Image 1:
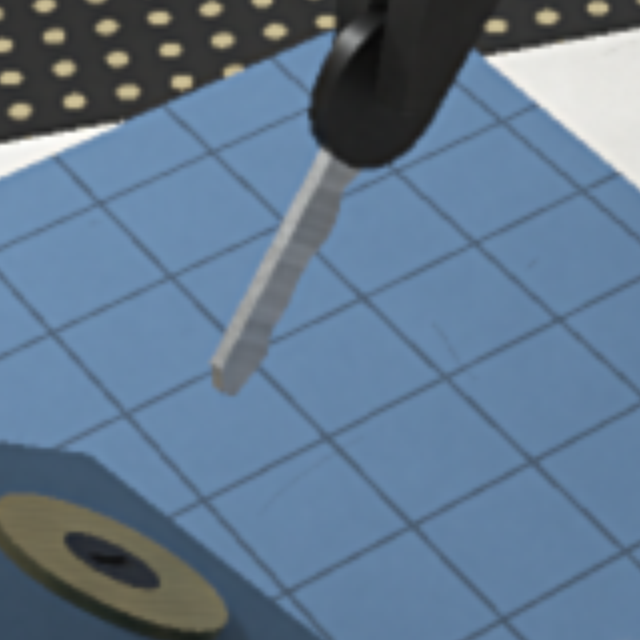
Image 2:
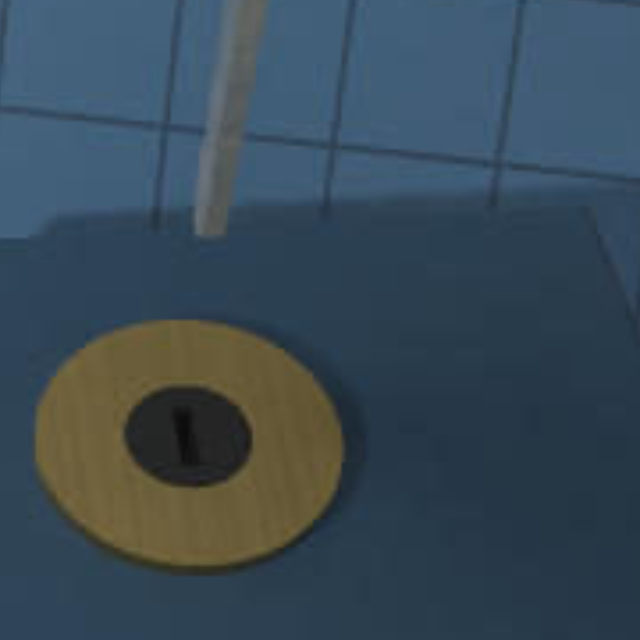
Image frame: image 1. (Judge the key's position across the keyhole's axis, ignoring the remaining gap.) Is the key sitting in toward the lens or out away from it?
out
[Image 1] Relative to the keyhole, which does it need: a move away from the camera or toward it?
toward
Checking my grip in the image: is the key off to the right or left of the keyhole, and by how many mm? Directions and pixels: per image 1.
Right, 2.5 mm
